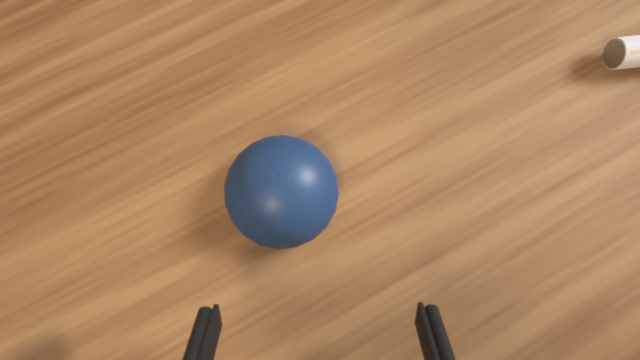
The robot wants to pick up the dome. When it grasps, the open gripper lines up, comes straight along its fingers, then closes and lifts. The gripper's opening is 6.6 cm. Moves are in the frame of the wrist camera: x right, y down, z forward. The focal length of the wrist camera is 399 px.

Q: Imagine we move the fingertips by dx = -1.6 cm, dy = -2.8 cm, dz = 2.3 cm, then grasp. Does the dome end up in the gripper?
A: No

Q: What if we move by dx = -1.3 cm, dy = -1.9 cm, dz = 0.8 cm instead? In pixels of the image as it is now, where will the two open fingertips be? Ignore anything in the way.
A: [190, 253] and [374, 252]
